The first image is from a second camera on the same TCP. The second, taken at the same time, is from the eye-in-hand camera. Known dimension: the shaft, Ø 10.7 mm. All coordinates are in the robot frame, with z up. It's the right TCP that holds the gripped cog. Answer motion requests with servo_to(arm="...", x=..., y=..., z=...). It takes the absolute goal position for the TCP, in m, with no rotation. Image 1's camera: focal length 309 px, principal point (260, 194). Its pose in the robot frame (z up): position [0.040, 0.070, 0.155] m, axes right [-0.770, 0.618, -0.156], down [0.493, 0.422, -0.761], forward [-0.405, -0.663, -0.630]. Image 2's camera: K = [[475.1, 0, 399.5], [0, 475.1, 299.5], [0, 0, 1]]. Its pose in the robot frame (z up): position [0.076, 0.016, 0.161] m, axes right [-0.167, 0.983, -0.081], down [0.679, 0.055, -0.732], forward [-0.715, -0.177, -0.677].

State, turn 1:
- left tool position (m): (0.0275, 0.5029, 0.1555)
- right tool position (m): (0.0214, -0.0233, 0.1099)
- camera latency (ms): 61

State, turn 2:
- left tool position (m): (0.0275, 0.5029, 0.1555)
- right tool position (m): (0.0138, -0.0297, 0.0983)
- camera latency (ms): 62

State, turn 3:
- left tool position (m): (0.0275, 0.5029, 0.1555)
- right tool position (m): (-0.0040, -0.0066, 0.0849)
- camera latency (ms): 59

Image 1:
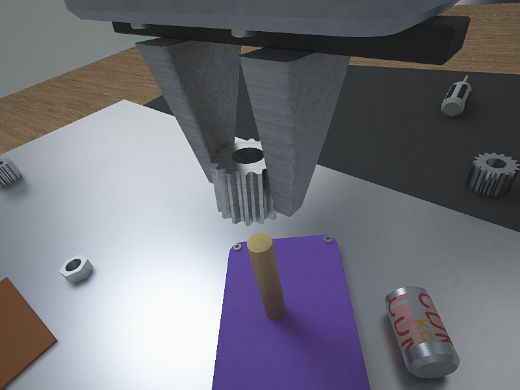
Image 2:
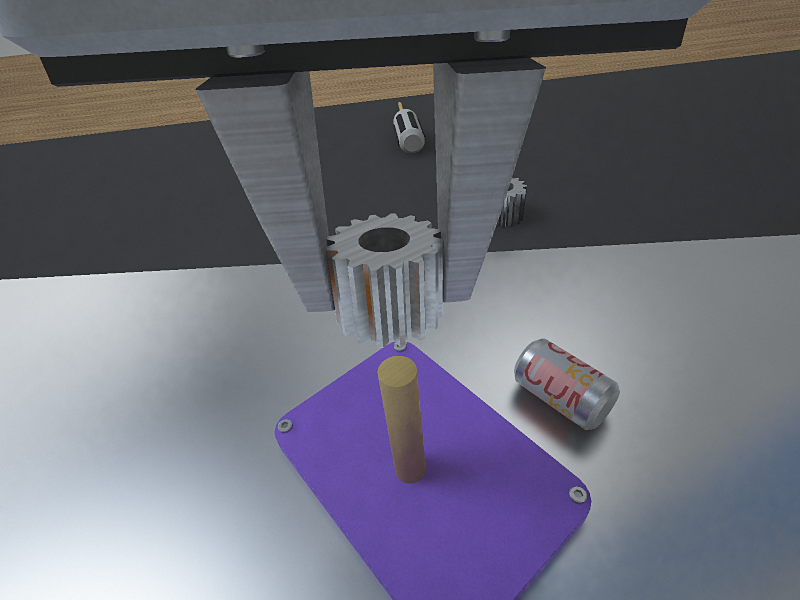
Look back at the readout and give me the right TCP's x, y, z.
(-0.0040, -0.0066, 0.0849)
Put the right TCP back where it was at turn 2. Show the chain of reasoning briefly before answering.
Now at (-0.0040, -0.0066, 0.0849)
Move by (0.0178, -0.0231, 0.0134)
x: -0.0040 + 0.0178 = 0.0138
y: -0.0066 - 0.0231 = -0.0297
z: 0.0849 + 0.0134 = 0.0983
So: servo_to(arm="right", x=0.0138, y=-0.0297, z=0.0983)
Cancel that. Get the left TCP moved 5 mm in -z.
servo_to(arm="left", x=0.0275, y=0.5029, z=0.1505)
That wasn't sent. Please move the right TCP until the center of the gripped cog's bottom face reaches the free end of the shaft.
servo_to(arm="right", x=-0.0034, y=-0.0065, z=0.0636)
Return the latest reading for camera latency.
59 ms
